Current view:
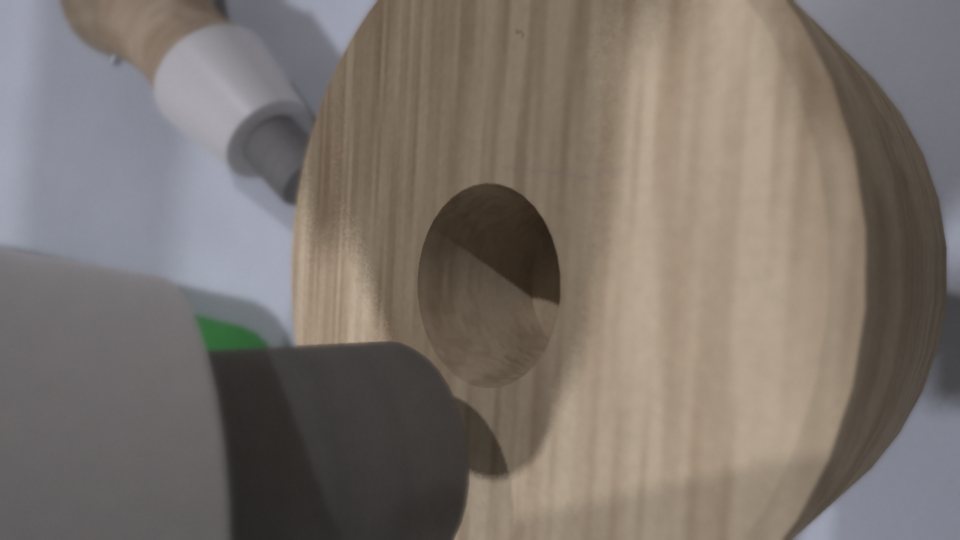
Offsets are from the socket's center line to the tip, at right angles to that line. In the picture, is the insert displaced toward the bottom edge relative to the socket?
Yes
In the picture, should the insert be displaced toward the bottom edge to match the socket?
No
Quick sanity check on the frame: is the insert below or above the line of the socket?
Below
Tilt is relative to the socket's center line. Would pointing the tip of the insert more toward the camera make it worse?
Yes
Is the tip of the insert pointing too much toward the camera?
Yes
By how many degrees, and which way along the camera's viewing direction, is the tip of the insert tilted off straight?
2° toward the camera
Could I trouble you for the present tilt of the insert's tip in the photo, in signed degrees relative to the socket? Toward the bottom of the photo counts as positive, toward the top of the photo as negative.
+2°
